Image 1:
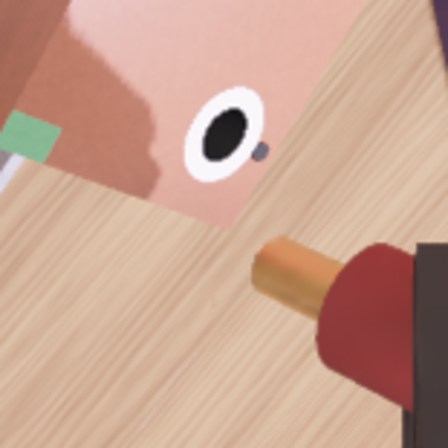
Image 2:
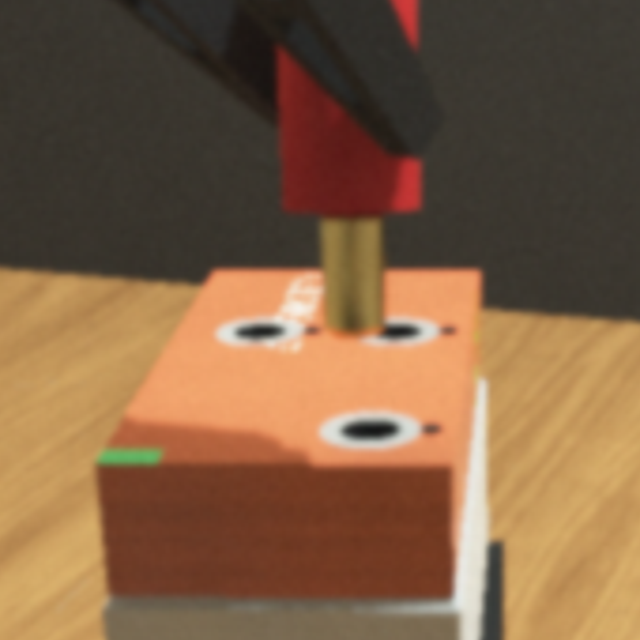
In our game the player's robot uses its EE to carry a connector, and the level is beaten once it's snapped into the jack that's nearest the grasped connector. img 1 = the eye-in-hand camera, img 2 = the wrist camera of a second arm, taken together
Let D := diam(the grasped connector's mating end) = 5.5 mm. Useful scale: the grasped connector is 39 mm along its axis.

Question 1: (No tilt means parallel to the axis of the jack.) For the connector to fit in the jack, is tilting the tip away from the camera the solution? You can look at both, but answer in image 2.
Yes
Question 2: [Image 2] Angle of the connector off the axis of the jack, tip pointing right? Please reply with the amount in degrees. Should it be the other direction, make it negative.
-0.6
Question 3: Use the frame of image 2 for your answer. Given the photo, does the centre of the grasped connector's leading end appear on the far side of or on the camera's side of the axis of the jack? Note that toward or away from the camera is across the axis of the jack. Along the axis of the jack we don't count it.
Camera's side
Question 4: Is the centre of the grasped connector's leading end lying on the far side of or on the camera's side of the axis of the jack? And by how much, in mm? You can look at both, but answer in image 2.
Camera's side, 6.9 mm
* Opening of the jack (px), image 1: (224, 135)
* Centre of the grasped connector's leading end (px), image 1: (265, 261)
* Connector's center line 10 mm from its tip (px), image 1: (352, 303)
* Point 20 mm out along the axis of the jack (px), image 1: (377, 243)
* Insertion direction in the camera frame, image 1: [-0.67, -0.55, 0.50]
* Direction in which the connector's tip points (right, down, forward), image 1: [-0.75, -0.40, 0.53]
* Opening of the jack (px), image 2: (370, 430)
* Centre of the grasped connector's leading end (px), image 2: (355, 335)
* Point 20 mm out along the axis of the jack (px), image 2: (362, 219)
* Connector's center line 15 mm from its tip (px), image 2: (350, 161)
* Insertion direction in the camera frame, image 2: [0.01, 0.93, 0.36]
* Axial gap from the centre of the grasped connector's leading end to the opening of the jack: 11.4 mm
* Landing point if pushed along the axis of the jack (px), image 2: (359, 458)
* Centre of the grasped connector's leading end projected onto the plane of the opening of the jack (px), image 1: (184, 199)
